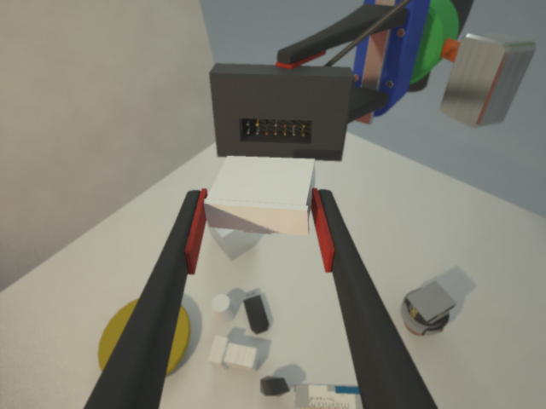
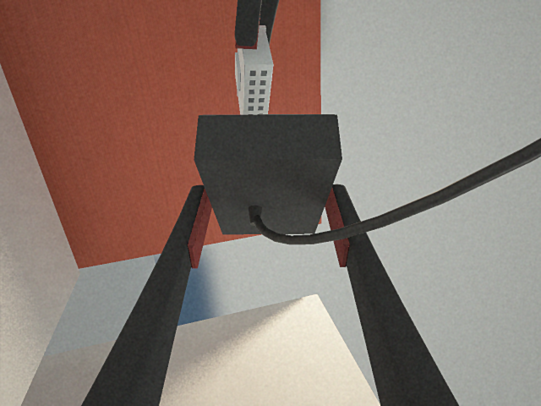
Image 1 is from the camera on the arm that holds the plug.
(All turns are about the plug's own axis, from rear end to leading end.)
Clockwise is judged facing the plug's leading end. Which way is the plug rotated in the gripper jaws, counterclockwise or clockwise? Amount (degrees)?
clockwise, 7.4°
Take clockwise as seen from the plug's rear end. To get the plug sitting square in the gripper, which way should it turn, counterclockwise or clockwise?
clockwise
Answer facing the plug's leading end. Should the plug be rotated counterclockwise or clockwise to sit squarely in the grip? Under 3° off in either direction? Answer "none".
counterclockwise
